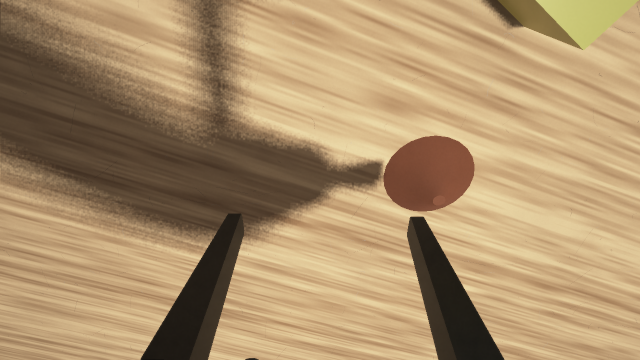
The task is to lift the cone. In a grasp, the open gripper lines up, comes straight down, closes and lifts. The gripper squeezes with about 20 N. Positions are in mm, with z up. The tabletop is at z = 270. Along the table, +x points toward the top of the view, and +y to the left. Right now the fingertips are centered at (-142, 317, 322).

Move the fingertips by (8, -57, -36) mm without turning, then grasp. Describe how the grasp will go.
The fingers miss it, and close on air.

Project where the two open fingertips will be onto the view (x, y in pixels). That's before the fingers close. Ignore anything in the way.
(370, 165) and (513, 167)

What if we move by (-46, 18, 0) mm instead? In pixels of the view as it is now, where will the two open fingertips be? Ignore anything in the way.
(218, 293) and (359, 296)

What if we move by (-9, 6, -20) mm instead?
(241, 211) and (386, 213)
